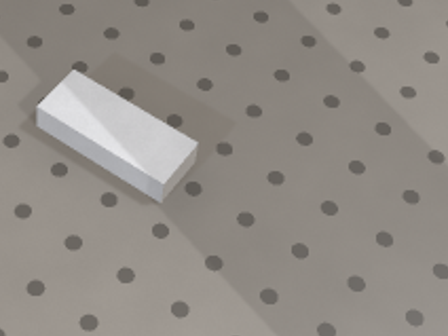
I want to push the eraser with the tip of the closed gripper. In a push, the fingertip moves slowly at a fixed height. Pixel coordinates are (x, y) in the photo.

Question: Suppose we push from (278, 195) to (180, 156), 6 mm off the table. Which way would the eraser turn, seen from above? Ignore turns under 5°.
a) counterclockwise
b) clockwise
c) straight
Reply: c
